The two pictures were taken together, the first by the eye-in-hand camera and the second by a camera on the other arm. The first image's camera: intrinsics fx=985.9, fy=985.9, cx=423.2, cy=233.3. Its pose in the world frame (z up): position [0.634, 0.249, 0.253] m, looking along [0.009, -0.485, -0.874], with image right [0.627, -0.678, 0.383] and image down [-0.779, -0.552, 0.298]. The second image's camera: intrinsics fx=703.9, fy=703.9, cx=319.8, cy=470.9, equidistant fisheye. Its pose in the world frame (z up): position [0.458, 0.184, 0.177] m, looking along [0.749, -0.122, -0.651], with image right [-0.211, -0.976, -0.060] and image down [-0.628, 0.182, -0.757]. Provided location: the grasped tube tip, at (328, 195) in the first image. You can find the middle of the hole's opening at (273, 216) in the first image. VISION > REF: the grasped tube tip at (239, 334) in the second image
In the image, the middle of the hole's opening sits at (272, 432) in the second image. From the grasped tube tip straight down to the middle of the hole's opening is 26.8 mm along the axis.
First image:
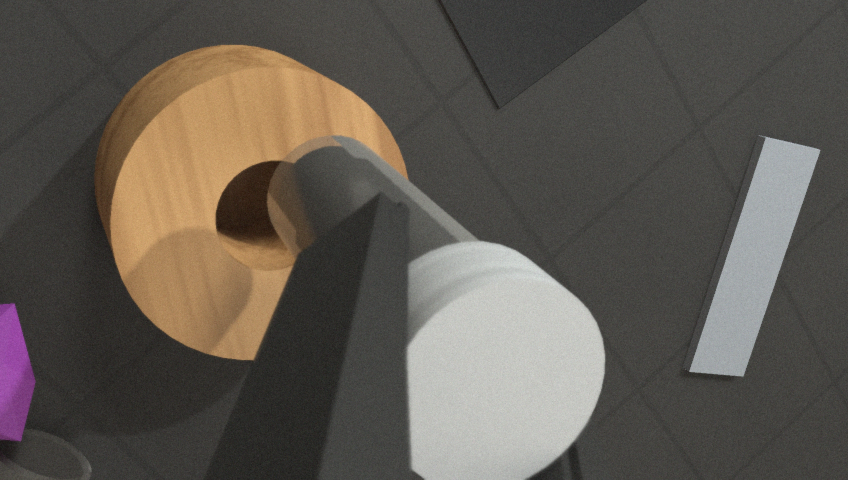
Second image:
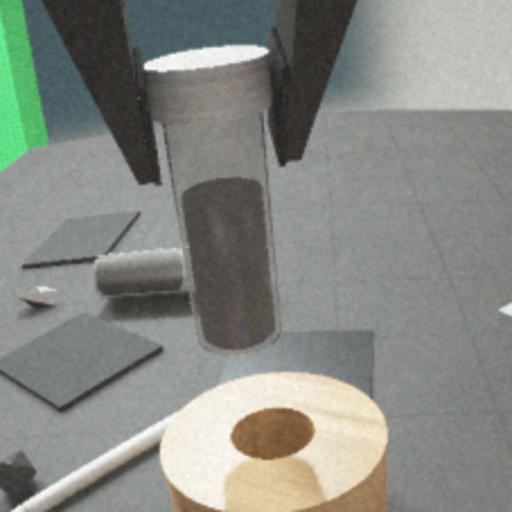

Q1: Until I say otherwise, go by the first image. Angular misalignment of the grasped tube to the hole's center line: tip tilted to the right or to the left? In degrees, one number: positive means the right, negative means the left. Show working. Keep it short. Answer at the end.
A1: Tip at (328, 195)
50 mm back along its center line: (422, 301)
If it were straight, that would be at (433, 287)
The difference has a component of 10.4 px to the left
At about 6.54 px/mm, that's 10.4 / 6.54 = 1.6 mm
Its back end leans asin(1.6 / 50) = 2° that way, so its tip points to the right
Answer: 2
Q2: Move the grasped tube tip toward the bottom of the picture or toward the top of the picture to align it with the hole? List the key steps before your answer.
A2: Tip at (328, 195), hole at (273, 216)
Gap along the axis ≈ 26.8 mm
Pushed straight in, it lands at (290, 161)
Its miss has a component of 52.7 px toward the top of the picture
Scale that way ≈ 4.54 px/mm
Offset = 52.7 / 4.54 = 11.6 mm
Answer: down
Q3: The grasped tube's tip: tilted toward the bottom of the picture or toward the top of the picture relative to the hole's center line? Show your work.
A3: Tip at (328, 195)
50 mm back along its center line: (422, 301)
If it were straight, that would be at (433, 287)
The difference has a component of 12.0 px toward the bottom of the picture
At about 6.49 px/mm, that's 12.0 / 6.49 = 1.8 mm
Its back end leans asin(1.8 / 50) = 2° that way, so its tip points toward the top of the picture
Answer: up
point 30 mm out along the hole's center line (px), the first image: (313, 262)
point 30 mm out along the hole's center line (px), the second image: (261, 341)
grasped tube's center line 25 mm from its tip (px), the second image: (229, 253)
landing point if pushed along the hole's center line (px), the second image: (251, 412)
